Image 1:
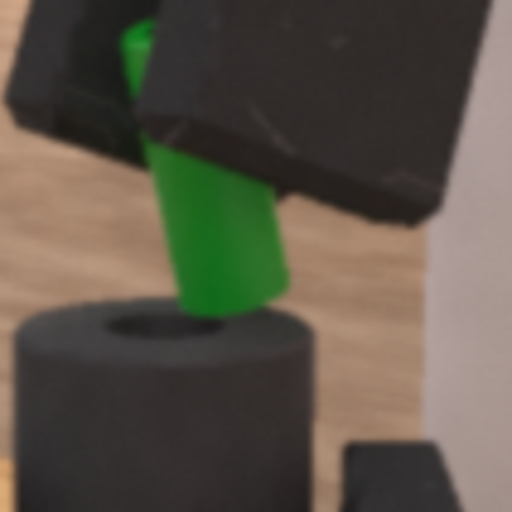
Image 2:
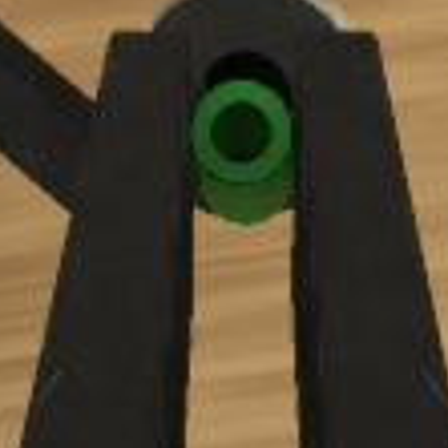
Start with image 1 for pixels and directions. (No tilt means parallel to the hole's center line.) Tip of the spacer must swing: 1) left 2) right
1

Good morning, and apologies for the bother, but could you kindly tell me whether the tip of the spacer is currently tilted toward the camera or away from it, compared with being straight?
Away

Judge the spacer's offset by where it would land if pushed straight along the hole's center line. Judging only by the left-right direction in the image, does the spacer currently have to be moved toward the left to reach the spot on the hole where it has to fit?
Yes

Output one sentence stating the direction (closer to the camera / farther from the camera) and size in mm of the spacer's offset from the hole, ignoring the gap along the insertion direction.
The spacer is 4 mm farther from the camera.

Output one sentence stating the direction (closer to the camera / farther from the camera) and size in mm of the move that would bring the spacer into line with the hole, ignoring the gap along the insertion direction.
Move it 4 mm closer to the camera.
